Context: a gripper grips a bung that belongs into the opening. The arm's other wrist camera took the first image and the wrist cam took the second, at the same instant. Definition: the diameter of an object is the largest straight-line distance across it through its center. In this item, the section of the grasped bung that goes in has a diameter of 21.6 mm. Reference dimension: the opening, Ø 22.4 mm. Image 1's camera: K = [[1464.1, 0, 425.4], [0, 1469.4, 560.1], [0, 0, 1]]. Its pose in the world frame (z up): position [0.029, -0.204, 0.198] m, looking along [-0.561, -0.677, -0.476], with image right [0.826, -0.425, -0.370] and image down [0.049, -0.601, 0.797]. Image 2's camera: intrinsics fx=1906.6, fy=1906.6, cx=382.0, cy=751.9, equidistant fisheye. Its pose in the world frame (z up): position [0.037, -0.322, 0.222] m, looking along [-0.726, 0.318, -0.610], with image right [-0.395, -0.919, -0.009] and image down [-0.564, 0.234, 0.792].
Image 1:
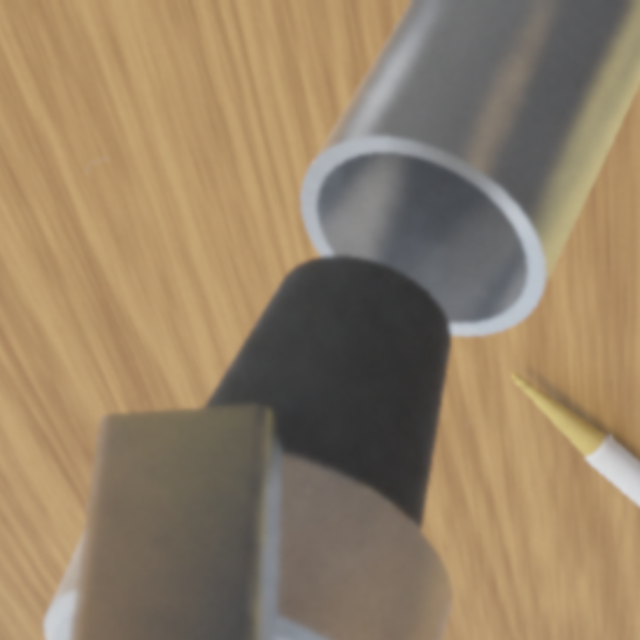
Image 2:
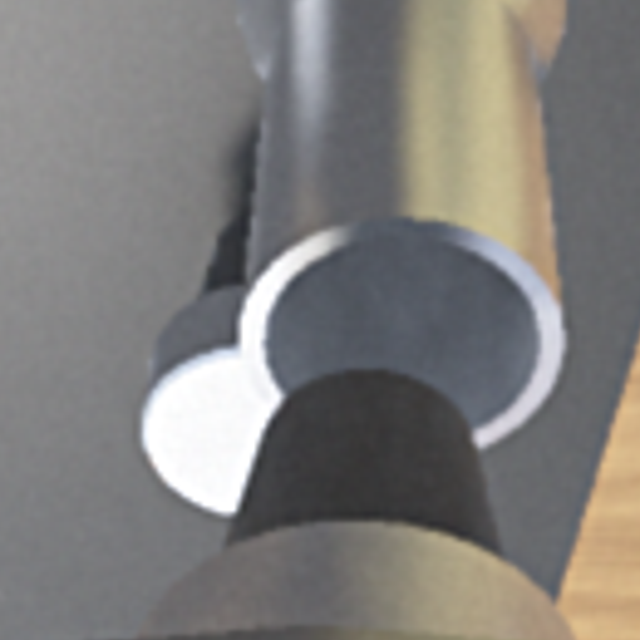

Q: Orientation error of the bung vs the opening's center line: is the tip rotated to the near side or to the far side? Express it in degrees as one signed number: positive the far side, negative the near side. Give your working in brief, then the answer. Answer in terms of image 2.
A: If it were straight, the bung would be seen about 44° from end-on
It's seen about 36° from end-on
Its back end leans 44 - 36 = 8° to the near side, so its tip points to the far side
Answer: 8
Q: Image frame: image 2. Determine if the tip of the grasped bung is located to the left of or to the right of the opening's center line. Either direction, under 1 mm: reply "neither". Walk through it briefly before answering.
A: Tip at (367, 460), opening at (401, 346)
Gap along the axis ≈ 13.2 mm
Pushed straight in, it lands at (369, 348)
Its miss has a component of 31.8 px left
Scale that way ≈ 12.49 px/mm
Offset = 31.8 / 12.49 = 2.5 mm
Answer: left
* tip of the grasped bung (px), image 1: (364, 321)
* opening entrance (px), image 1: (420, 242)
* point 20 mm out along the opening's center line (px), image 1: (339, 394)
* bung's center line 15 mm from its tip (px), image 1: (317, 448)
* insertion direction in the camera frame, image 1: [0.37, -0.80, 0.48]
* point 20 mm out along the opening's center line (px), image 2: (401, 523)
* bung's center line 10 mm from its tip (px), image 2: (363, 544)
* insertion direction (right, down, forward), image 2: [0.01, -0.79, 0.61]
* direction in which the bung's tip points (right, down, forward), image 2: [0.02, -0.71, 0.70]
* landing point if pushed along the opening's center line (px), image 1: (417, 223)
